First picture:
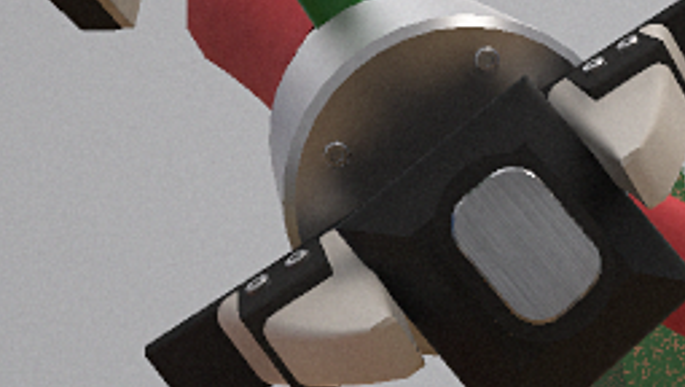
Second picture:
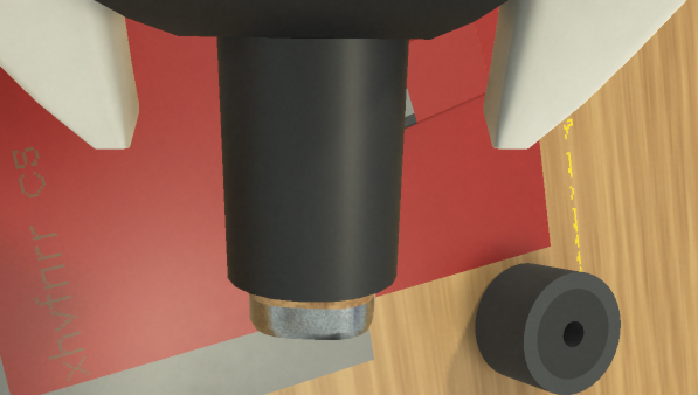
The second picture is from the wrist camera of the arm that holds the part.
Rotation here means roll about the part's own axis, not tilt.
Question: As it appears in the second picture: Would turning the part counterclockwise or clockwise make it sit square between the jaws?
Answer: Counterclockwise
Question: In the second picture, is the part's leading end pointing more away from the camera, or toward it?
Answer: Away
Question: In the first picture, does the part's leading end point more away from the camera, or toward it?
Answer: Toward
